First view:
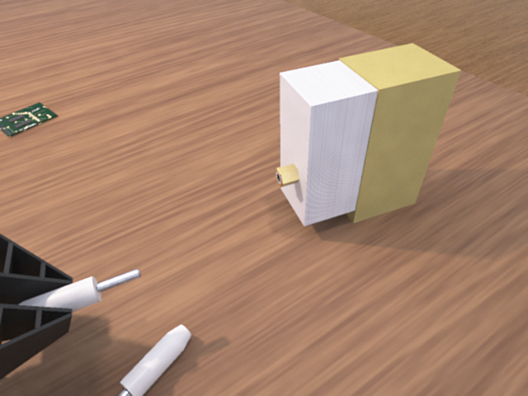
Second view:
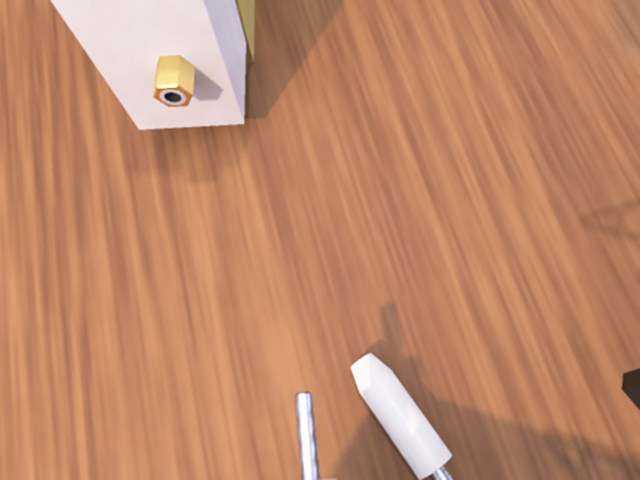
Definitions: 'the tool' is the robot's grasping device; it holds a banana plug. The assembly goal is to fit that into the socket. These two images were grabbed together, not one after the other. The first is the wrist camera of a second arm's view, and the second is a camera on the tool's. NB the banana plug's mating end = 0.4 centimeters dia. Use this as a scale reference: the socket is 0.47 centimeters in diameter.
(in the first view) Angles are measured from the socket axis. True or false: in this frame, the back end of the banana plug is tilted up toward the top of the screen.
False
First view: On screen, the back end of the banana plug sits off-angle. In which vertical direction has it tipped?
Down
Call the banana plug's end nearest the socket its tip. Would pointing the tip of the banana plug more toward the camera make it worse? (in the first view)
No
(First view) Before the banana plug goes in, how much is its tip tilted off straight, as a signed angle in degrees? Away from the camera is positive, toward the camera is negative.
+3°
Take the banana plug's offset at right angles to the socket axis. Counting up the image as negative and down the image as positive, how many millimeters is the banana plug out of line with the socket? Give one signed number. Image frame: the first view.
+24.9 mm
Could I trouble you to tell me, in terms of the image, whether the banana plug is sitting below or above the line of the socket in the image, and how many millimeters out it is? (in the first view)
Below, 24.9 mm
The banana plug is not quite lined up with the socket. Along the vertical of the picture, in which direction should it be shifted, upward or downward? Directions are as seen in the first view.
Upward
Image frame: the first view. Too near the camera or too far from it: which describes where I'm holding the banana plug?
Too near the camera.
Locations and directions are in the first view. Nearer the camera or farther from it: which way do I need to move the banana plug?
Farther from it.
